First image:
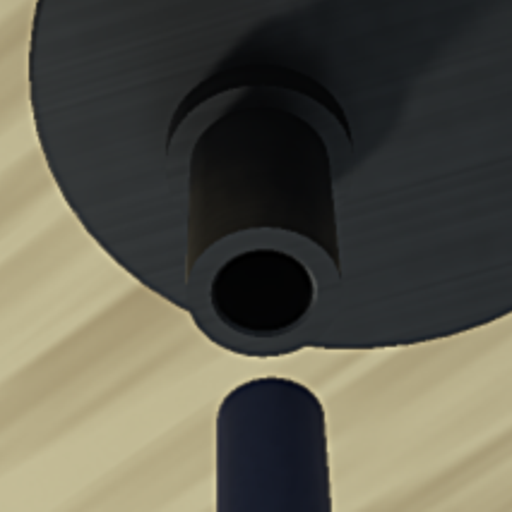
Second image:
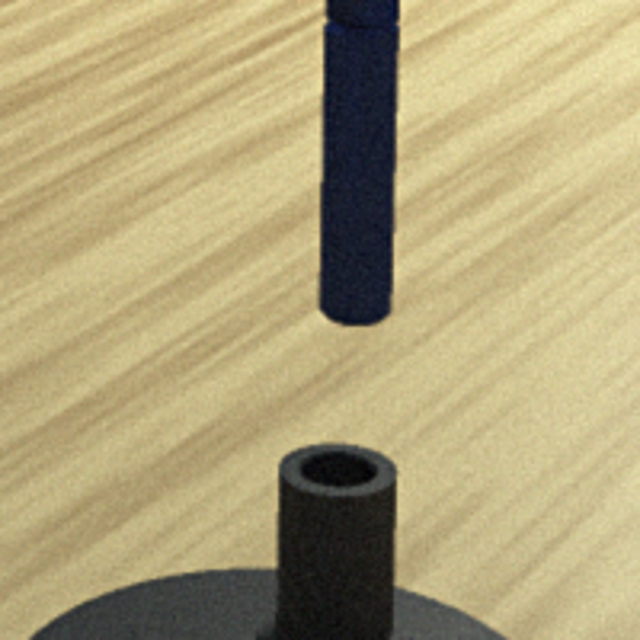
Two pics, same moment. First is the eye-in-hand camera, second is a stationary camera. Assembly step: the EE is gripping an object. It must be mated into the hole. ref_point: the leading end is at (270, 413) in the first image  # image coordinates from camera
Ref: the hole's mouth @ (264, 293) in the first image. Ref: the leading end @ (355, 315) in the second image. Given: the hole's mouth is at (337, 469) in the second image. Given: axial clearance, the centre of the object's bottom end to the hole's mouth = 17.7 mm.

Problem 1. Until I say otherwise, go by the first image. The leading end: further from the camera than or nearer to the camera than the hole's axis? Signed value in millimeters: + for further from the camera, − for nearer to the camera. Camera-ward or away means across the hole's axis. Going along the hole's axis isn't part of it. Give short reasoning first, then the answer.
The first image: leading end at (270, 413), hole at (264, 293)
The second image: leading end at (355, 315), hole at (337, 469)
Let g be the gap along the axis, d the offset away from the first image's camera, and s the offset to the right in the first image
s ≈ 0.1 mm
In the first image it looks 7.6 mm out along the axis: 0.59 g + 0.81 d = 7.6
In the second image it looks 14.4 mm out along the axis: 0.9 g + 0.4 d - 0.18 s = 14.4
Solving: g = 17.5 mm, d = -3.4 mm
Final answer: -3.4

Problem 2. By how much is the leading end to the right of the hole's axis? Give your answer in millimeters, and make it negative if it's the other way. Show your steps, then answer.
Leading end at (270, 413), hole at (264, 293)
Gap along the axis ≈ 17.7 mm
Pushed straight in, it lands at (264, 254)
Its miss has a component of 1.9 px to the right
Scale that way ≈ 13.64 px/mm
Offset = 1.9 / 13.64 = 0.1 mm
Final answer: 0.1
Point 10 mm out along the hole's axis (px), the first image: (267, 380)
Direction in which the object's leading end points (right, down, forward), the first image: [-0.01, -0.39, 0.92]
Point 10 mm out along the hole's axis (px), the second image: (339, 375)
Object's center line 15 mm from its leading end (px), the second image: (358, 166)
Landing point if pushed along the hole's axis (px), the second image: (351, 484)

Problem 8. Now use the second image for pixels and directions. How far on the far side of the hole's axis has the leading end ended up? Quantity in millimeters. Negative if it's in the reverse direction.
-3.2
